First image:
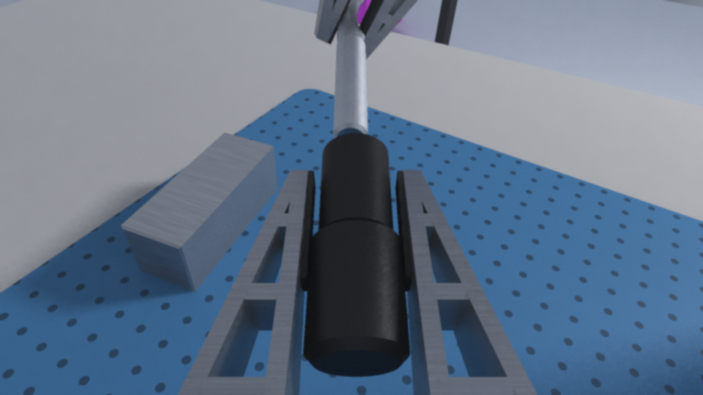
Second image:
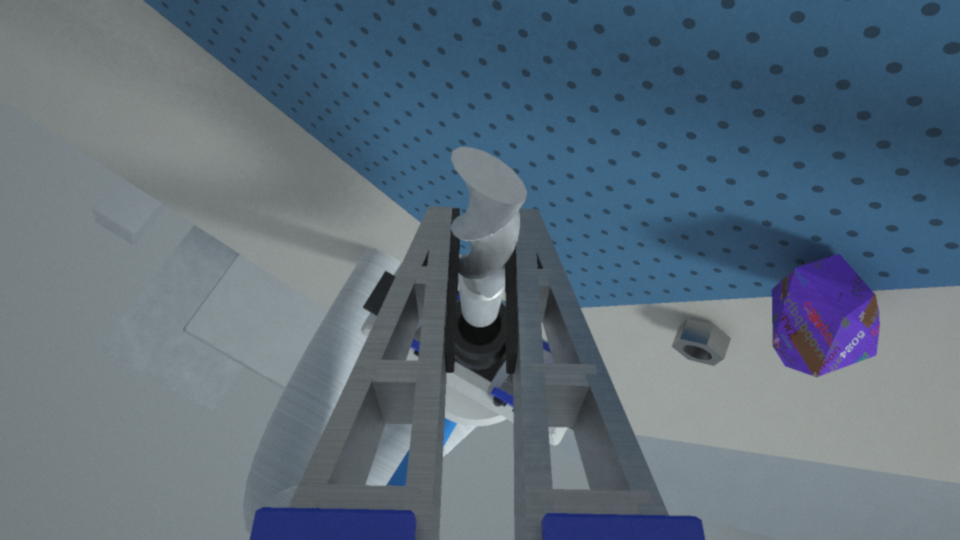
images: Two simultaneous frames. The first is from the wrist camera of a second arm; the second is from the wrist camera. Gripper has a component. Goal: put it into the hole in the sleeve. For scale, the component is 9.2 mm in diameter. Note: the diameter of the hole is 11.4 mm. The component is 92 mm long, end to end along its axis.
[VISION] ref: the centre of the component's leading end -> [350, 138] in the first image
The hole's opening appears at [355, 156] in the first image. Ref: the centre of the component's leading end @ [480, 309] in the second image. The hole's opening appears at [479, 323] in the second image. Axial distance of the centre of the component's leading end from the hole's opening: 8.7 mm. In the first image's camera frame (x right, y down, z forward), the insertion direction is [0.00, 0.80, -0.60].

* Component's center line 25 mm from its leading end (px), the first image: [350, 78]
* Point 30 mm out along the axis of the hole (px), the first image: [354, 79]
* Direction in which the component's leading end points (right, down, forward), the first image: [0.00, 0.80, -0.60]
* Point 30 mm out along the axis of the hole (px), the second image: [480, 305]
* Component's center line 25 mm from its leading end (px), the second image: [481, 291]
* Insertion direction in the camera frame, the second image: [-0.01, 0.21, 0.98]
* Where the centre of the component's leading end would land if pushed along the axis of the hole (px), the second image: [479, 314]
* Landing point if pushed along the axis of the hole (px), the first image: [350, 162]
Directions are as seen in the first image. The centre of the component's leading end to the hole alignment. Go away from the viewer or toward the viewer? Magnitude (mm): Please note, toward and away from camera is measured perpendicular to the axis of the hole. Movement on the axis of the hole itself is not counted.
2 mm toward
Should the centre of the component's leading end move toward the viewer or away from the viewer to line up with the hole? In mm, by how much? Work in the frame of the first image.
2 mm toward
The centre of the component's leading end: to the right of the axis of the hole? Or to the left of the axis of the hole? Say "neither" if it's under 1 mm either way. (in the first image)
Left
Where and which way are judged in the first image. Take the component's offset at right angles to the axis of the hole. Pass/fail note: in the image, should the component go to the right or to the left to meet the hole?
To the right
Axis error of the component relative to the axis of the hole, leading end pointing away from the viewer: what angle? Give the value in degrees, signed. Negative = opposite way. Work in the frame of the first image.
0
